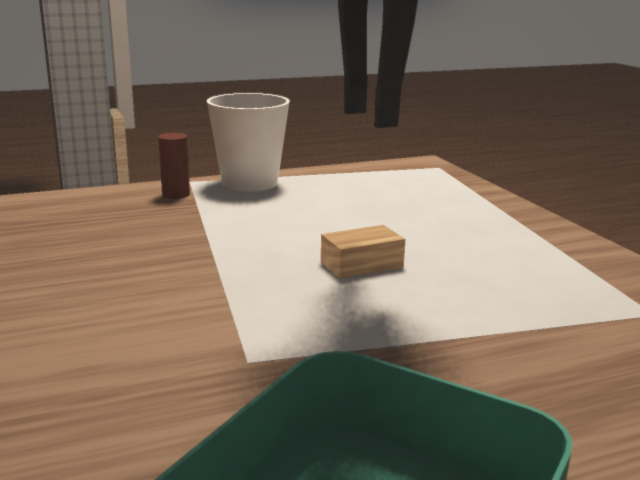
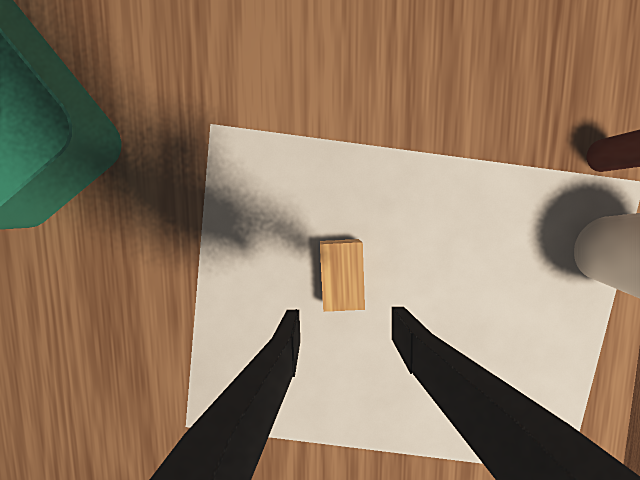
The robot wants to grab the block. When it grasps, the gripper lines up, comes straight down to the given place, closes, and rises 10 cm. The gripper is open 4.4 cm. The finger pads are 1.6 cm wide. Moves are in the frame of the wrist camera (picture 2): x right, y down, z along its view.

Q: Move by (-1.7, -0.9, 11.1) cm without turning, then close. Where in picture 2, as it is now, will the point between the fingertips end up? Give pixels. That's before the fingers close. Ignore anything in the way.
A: (314, 275)

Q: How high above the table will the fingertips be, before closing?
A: 0.9 cm

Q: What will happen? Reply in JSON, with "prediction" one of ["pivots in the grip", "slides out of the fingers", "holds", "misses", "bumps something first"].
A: {"prediction": "bumps something first"}
